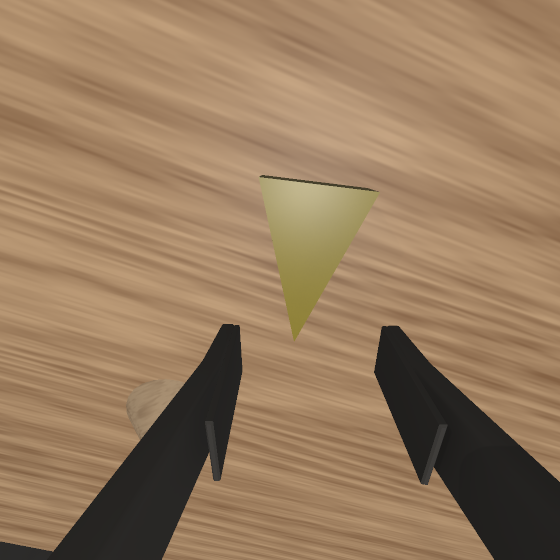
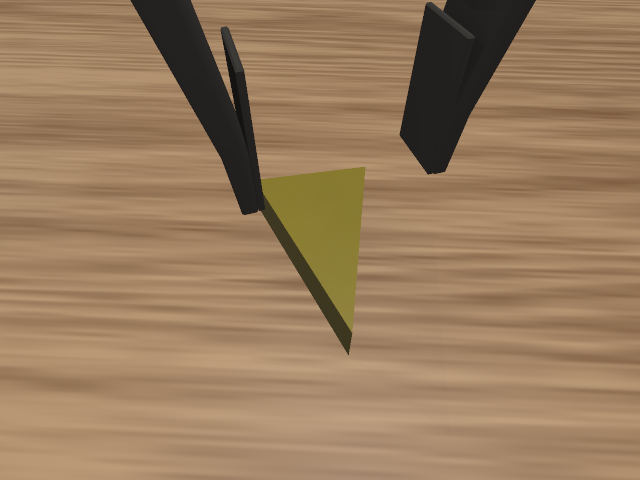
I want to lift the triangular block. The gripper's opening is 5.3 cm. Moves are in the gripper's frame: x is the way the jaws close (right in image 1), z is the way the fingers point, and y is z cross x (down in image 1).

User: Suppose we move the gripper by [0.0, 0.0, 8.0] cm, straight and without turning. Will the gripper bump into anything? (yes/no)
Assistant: yes
